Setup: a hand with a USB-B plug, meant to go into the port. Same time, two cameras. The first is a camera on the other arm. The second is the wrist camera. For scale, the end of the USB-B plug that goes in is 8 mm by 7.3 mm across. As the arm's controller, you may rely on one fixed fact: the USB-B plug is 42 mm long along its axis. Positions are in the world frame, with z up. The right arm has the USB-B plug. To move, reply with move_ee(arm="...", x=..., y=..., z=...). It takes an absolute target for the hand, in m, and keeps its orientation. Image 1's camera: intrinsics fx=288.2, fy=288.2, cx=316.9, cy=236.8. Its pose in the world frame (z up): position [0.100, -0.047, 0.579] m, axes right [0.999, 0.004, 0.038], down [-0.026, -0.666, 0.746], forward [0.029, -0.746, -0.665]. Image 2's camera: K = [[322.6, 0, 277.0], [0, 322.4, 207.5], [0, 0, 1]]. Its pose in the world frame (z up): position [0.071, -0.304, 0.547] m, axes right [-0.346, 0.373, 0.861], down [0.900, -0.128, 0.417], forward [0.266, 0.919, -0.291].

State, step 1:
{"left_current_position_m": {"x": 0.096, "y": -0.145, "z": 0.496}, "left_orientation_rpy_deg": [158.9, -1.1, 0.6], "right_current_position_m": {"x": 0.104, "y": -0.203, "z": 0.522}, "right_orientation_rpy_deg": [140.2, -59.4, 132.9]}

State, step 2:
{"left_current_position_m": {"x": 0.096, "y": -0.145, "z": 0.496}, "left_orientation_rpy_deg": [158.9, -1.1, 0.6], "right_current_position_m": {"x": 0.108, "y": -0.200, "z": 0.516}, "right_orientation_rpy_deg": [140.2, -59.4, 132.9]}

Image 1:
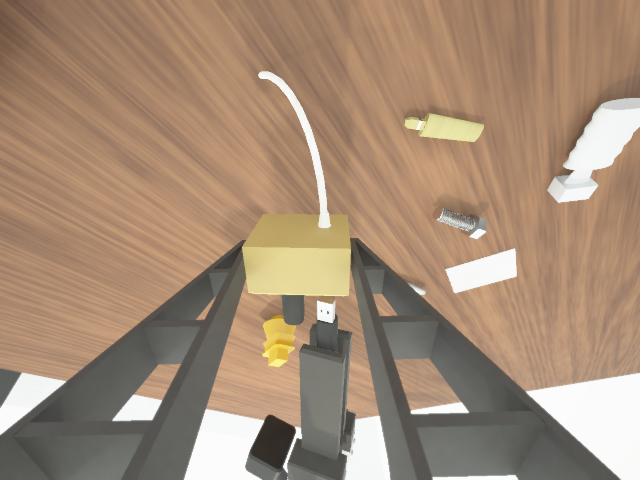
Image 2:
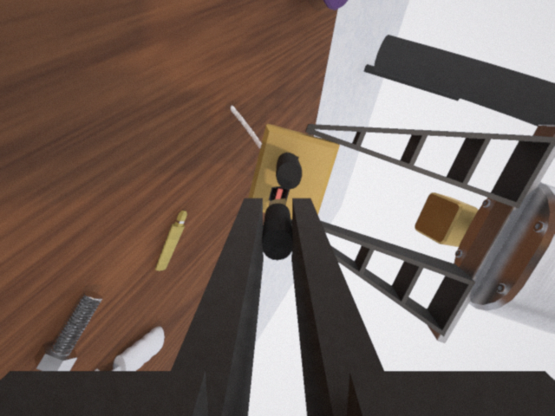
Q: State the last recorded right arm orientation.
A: [140.2, -59.4, 132.9]

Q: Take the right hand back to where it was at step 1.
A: move_ee(arm="right", x=0.104, y=-0.203, z=0.522)

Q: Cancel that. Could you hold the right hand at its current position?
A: move_ee(arm="right", x=0.108, y=-0.200, z=0.516)

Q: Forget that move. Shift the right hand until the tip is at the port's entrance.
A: move_ee(arm="right", x=0.107, y=-0.185, z=0.510)
